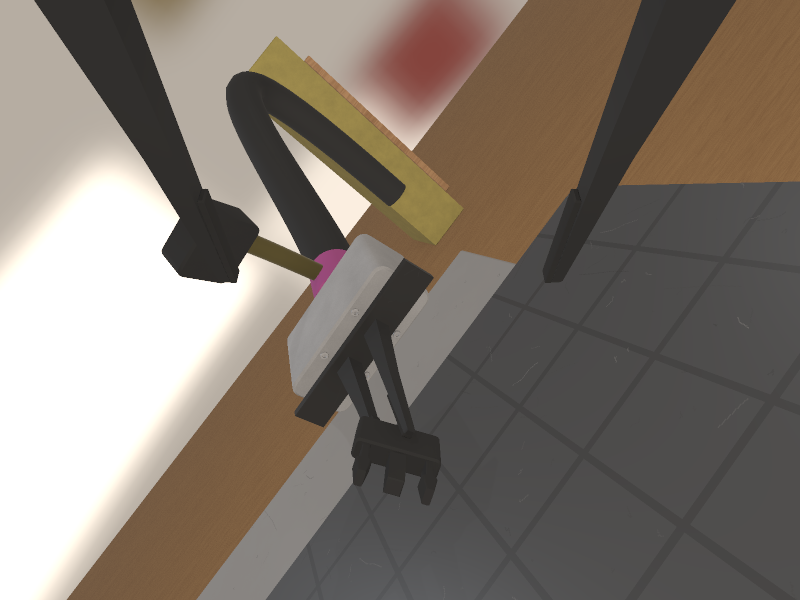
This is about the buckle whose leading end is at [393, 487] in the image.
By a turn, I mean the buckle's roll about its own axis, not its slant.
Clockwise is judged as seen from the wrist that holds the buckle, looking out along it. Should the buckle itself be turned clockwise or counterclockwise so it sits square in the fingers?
counterclockwise

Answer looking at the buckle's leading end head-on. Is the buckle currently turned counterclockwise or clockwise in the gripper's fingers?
counterclockwise

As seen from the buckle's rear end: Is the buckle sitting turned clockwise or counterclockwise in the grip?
clockwise
